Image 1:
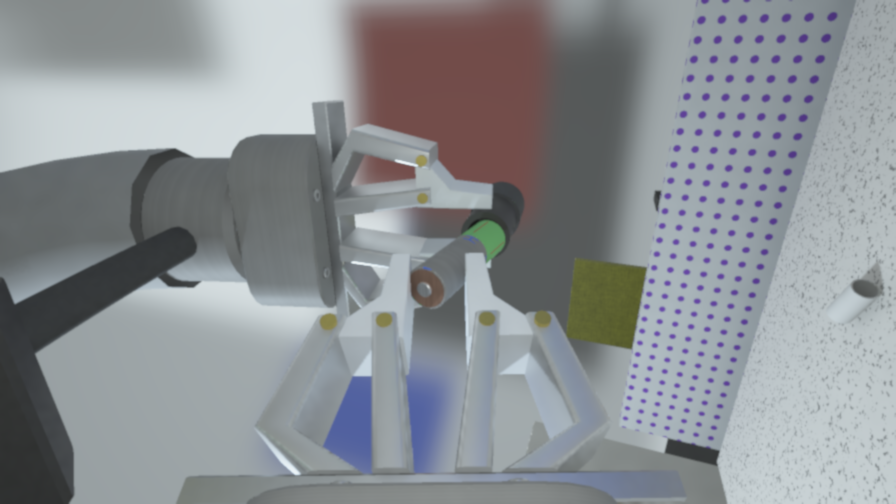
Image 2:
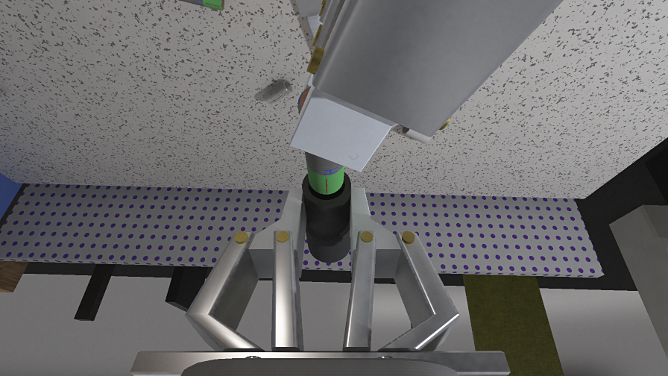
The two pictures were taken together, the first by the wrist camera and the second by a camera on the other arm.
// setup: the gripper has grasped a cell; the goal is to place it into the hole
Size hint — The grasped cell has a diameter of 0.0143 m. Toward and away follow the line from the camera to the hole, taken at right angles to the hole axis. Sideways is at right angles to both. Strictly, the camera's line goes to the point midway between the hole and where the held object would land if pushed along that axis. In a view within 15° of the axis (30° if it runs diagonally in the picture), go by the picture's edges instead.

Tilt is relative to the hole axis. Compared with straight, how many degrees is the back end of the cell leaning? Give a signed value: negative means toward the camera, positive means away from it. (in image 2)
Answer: -14°
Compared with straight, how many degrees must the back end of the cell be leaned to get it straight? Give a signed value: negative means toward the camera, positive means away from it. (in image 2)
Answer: +14°
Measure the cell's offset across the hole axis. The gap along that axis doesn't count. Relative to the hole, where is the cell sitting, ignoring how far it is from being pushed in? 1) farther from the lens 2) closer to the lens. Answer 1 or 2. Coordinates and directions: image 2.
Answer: 1
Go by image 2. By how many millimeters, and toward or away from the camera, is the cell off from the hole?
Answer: 1.9 mm away from the camera.
